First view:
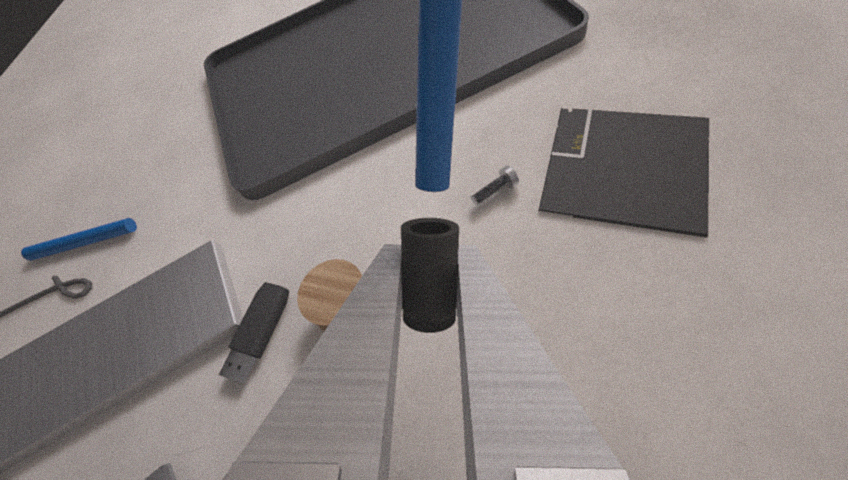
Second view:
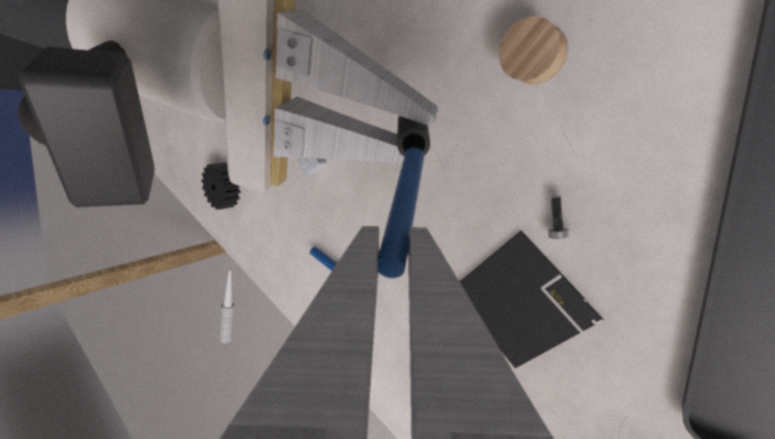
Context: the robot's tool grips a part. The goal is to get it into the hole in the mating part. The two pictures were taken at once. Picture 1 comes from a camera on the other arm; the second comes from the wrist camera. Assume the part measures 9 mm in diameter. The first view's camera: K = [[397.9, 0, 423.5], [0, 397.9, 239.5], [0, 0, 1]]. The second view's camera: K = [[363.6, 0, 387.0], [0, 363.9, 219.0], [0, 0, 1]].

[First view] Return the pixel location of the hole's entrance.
[429, 226]
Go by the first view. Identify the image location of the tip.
[432, 185]
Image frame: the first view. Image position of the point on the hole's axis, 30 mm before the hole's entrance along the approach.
[430, 109]
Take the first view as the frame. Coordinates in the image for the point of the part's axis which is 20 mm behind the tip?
[435, 105]
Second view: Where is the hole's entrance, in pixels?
[413, 144]
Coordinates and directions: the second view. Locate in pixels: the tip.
[414, 157]
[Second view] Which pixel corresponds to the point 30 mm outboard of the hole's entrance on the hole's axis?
[415, 177]
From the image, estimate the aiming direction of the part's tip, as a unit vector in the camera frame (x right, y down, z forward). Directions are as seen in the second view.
[0.16, -0.61, 0.78]
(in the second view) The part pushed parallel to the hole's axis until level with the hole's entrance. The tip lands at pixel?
[413, 145]
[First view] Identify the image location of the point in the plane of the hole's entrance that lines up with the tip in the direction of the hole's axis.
[431, 226]
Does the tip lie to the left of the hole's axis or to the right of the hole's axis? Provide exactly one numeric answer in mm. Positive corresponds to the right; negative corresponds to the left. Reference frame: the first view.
0.5
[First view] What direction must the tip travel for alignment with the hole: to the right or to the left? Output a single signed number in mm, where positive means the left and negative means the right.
0.5
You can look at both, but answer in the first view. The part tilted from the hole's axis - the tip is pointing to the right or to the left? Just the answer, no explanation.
left
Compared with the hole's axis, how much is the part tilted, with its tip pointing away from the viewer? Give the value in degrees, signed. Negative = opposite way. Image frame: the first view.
7
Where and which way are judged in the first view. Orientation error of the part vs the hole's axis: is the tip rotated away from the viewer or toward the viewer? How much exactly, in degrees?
7 deg away
